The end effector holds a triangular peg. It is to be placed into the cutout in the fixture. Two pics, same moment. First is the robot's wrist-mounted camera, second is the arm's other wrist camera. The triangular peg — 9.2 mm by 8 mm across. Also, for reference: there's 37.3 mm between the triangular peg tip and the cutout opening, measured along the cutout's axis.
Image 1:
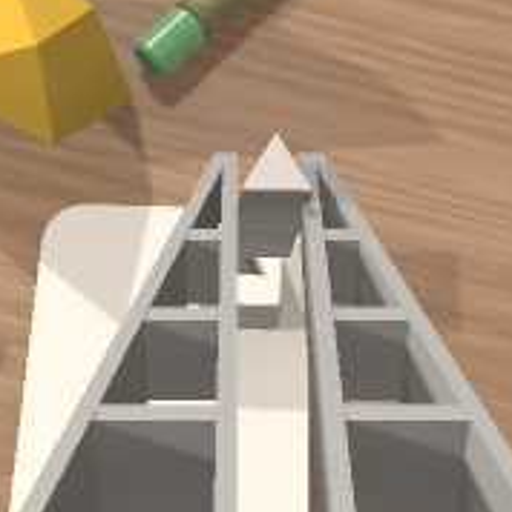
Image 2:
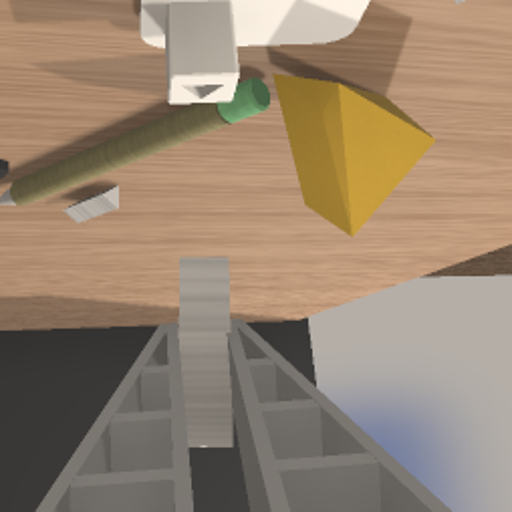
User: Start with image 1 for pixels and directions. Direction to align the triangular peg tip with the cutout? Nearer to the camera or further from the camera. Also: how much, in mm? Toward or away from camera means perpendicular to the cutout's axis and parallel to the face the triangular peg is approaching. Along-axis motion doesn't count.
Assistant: further, 8.4 mm

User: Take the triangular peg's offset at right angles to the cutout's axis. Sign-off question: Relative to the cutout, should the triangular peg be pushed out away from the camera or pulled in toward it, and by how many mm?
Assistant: Out away from the camera, 8.4 mm

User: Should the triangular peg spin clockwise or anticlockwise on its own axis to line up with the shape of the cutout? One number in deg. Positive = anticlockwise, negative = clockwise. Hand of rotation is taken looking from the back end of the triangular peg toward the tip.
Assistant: -2

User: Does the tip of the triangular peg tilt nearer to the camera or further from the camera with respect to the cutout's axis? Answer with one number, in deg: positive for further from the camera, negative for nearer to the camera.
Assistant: 1

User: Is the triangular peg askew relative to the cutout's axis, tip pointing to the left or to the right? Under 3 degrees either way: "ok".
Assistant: left

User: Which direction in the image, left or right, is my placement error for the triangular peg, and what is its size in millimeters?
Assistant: Right, 2.9 mm

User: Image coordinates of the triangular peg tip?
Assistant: (258, 240)

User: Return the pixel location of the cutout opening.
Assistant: (240, 259)

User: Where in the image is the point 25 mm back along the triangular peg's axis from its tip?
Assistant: (274, 182)

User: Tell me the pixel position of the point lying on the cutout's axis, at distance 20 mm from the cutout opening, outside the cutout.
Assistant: (240, 224)

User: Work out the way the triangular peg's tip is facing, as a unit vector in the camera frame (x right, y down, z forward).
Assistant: [-0.06, 0.46, 0.89]

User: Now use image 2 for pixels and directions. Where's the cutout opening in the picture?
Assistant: (202, 90)

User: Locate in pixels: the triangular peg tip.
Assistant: (203, 259)

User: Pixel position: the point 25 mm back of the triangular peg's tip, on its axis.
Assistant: (204, 416)

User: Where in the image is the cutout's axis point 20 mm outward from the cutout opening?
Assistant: (209, 179)

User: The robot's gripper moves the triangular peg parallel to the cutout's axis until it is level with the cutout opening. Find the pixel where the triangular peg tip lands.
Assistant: (191, 75)

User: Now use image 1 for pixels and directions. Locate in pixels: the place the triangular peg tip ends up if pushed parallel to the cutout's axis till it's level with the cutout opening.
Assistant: (255, 305)

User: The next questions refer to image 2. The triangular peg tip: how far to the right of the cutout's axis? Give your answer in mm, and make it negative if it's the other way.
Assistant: -2.2

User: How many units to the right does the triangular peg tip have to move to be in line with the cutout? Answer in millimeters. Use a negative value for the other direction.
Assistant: 2.2
